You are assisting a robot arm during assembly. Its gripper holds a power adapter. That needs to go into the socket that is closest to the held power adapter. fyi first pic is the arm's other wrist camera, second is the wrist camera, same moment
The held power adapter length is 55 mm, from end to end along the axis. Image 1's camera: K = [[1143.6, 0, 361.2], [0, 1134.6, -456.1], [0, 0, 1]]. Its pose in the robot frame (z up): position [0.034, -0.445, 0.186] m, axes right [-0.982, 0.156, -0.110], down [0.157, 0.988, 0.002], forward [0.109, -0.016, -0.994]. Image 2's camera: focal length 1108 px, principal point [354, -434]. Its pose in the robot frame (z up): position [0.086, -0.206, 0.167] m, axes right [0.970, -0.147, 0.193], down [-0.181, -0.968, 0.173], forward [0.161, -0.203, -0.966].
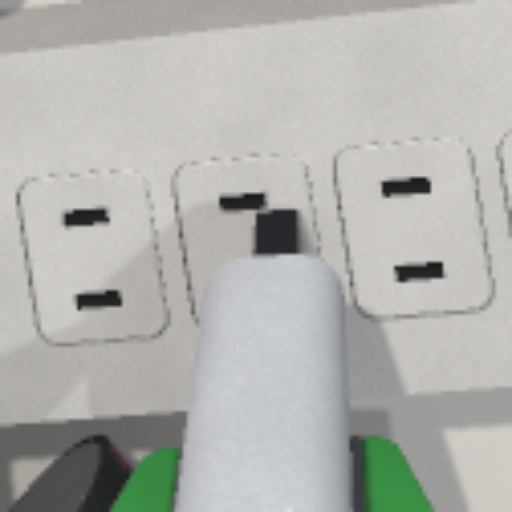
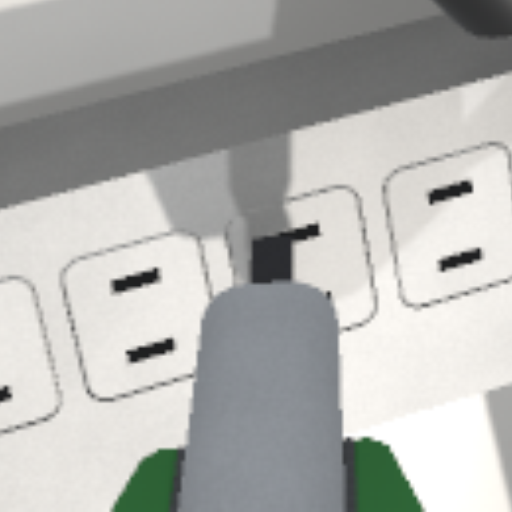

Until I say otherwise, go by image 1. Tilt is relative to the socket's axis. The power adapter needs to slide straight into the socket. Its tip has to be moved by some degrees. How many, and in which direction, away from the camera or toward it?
2 degrees, away from the camera.
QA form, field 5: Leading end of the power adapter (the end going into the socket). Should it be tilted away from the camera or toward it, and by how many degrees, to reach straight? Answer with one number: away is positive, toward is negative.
2°
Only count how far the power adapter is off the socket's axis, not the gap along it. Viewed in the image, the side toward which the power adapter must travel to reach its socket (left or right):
Left
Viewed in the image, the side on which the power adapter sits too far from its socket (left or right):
Right
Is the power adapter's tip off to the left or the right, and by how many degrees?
The left, 10°
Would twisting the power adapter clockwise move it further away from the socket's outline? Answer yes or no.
Yes
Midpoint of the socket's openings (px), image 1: [249, 244]
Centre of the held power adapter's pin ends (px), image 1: [278, 253]
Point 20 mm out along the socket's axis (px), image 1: [218, 336]
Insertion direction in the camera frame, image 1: [0.11, 0.00, 0.99]
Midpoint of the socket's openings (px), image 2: [303, 270]
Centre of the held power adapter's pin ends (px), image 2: [274, 278]
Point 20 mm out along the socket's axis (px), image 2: [324, 384]
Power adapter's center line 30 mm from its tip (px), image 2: [267, 451]
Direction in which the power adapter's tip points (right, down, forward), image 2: [-0.04, -0.09, 1.00]
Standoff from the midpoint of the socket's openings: 1 mm
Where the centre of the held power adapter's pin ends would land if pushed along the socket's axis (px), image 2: [273, 272]
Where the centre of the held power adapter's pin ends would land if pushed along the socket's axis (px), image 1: [280, 248]
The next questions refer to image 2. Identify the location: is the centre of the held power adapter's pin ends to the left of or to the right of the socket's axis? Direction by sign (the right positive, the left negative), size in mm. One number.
-5
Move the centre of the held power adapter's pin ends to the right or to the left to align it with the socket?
Right
